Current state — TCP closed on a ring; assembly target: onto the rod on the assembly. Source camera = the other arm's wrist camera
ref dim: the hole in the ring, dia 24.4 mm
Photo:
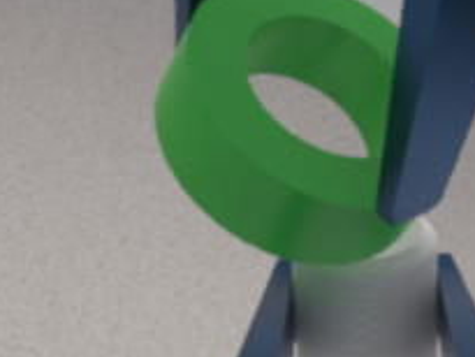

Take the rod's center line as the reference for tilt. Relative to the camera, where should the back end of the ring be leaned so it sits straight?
Away from the camera
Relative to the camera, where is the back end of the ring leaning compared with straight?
Toward the camera
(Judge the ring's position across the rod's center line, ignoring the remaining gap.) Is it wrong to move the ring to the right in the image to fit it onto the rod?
No
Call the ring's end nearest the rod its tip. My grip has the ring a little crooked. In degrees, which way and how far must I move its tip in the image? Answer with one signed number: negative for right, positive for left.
-26.8°
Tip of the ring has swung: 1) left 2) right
1
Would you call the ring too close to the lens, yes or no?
Yes
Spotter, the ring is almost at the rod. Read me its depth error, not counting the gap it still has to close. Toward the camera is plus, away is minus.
+6.8 mm
